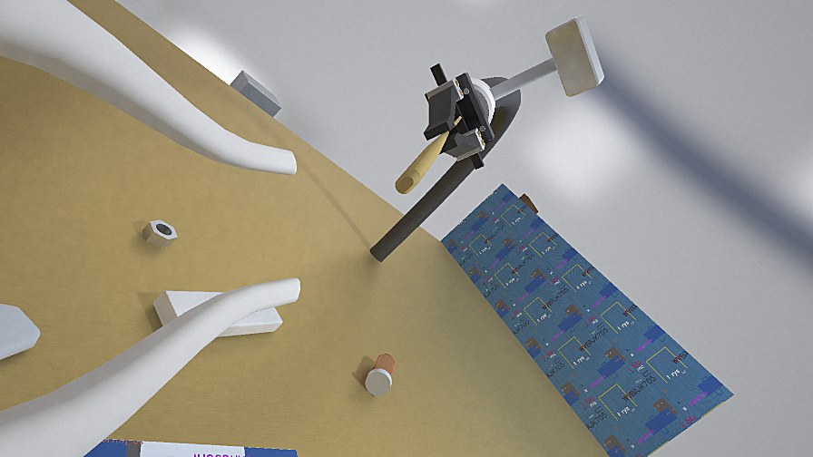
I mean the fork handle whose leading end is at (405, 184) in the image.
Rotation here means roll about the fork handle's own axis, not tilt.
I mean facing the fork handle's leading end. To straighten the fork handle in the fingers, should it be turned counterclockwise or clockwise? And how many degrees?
19° clockwise
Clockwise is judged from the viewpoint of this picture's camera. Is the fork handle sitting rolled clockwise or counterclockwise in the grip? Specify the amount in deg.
19° counterclockwise
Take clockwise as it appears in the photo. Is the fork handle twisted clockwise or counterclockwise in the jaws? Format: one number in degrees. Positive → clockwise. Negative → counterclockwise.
-19
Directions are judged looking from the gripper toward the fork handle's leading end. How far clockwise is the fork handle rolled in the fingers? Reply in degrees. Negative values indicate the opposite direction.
19
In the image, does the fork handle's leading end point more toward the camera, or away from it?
toward
